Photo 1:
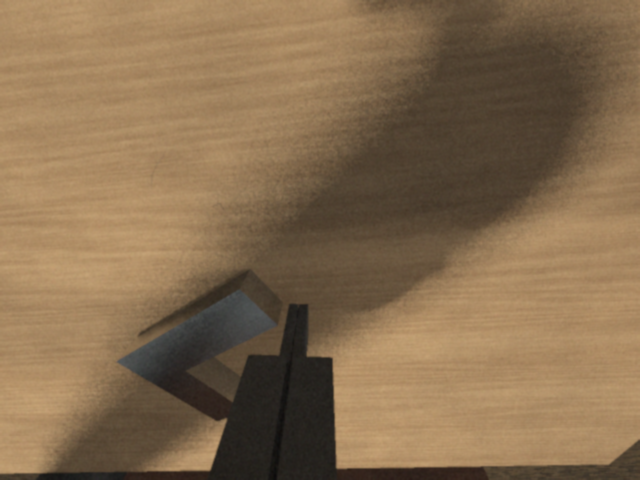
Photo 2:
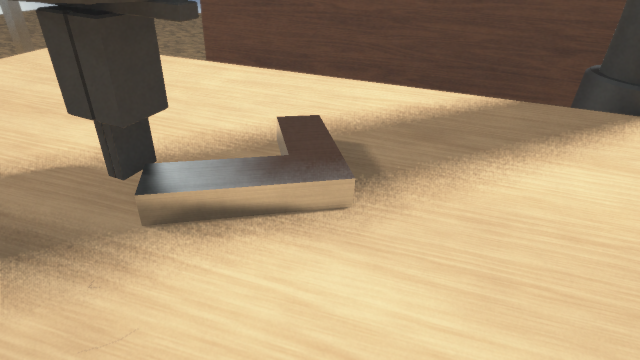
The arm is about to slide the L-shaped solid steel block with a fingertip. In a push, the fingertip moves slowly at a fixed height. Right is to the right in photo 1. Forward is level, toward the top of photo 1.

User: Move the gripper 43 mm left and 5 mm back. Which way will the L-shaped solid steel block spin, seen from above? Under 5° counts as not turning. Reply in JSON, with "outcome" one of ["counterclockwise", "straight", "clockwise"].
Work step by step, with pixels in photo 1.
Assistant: The push goes from (299, 319) to (221, 324).
In photo 1, it goes mostly left.
The center of mass is at (202, 353).
The push's line passes above the center of mass.
Pushing left, above the center of mass, turns it counterclockwise.
Answer: {"outcome": "counterclockwise"}

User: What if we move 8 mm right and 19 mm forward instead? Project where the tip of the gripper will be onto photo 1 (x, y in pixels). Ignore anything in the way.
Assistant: (313, 291)
